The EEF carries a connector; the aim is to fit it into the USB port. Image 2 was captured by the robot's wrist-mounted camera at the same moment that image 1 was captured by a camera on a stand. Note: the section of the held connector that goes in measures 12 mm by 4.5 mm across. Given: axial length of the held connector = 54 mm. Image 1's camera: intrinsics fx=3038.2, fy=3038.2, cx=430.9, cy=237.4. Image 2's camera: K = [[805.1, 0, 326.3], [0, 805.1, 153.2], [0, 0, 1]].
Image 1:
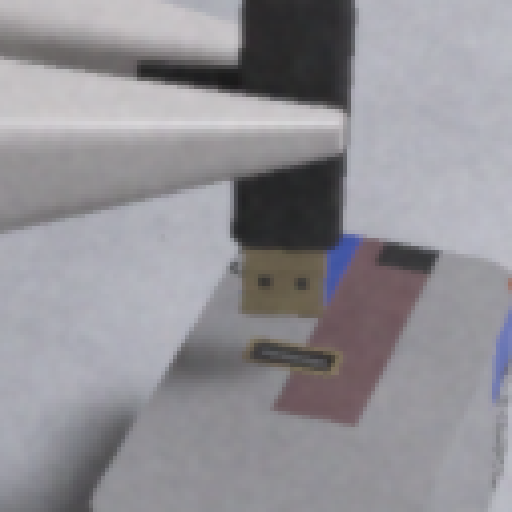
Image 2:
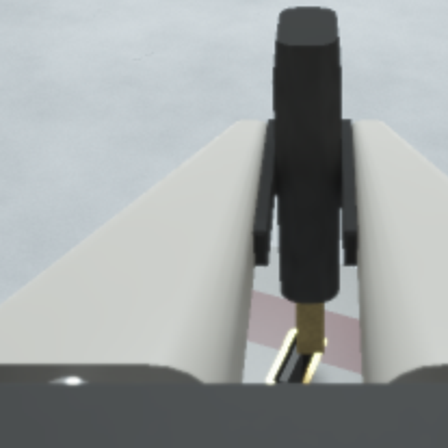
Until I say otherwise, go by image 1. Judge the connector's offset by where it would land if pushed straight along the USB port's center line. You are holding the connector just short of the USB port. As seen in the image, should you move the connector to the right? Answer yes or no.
Yes

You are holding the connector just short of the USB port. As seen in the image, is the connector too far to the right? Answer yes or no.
No

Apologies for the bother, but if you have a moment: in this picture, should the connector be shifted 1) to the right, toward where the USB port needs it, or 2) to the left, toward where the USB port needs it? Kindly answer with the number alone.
1

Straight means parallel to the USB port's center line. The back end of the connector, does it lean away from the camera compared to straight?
Yes

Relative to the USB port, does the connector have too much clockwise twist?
No.

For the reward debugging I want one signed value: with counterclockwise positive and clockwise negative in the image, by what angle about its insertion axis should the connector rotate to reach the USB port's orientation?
-17°

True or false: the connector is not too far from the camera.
True
